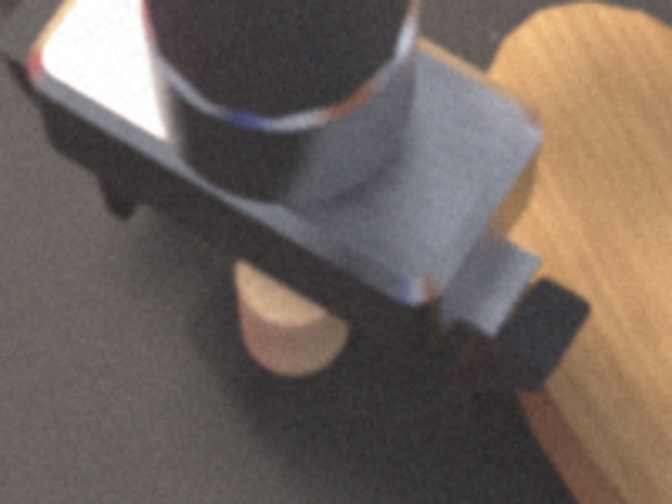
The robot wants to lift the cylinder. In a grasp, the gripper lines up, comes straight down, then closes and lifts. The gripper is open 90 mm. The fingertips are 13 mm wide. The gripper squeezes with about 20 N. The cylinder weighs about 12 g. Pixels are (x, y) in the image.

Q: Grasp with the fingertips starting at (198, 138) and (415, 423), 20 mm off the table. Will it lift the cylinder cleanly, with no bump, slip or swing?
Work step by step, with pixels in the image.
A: Way in: clear.
The fingers overlap it by 18 mm from their tips.
Width at the pads: 25 mm
Once gripped, the pads press on it head-on.
Weight: about 12 g
Center of mass: (293, 299), 6 mm horizontally from the middle of where it's gripped
The pads can hold that.
Answer: Yes
